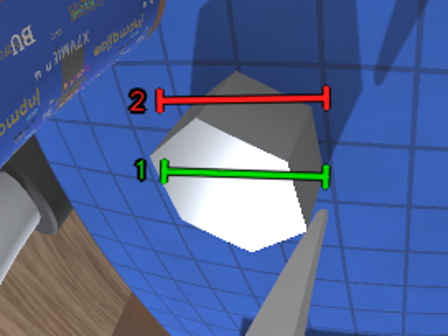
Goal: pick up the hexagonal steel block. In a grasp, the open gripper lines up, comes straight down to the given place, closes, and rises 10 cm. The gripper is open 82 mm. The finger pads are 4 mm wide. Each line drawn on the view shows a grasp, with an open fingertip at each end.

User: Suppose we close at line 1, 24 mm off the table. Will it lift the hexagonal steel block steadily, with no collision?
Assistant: Yes.
